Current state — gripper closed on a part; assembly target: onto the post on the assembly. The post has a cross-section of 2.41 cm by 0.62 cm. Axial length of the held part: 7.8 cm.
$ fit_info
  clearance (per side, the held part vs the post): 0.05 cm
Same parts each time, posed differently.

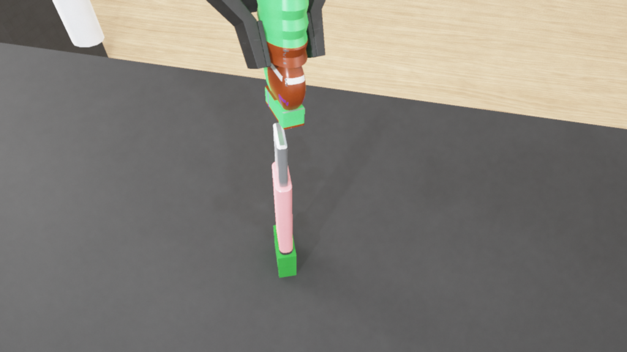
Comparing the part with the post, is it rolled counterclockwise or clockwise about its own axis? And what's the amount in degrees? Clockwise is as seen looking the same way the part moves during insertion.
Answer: 13° counterclockwise
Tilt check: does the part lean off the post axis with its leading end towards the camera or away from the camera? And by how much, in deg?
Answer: 5° towards
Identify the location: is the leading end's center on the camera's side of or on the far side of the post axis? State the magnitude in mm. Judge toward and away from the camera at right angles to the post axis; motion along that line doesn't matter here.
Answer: 0.4 mm to the far side
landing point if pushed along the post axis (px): (285, 133)

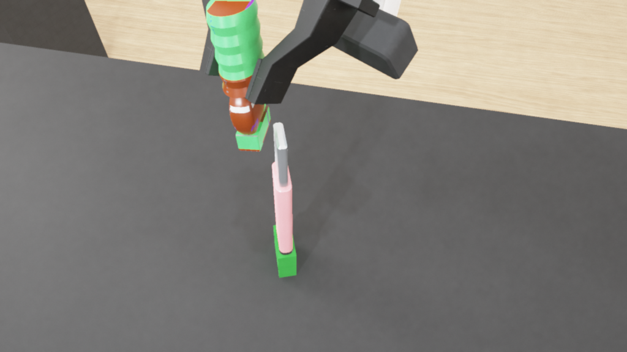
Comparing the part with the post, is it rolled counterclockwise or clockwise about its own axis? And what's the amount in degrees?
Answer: 18° clockwise
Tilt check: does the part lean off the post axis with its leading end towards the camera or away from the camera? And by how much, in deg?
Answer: 4° towards
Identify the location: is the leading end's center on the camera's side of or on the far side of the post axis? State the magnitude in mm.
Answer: 1.1 mm to the camera's side
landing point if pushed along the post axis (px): (255, 136)

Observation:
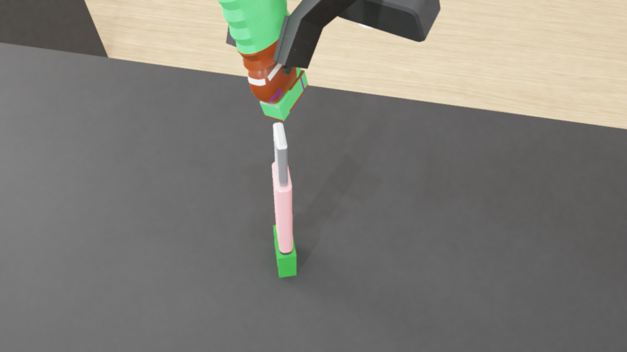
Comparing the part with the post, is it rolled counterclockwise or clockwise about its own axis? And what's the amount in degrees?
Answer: 39° clockwise
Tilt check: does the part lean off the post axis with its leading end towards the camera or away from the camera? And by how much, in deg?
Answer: 7° away
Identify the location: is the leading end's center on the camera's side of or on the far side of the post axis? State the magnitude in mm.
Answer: 5.7 mm to the far side
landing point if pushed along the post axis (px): (288, 127)
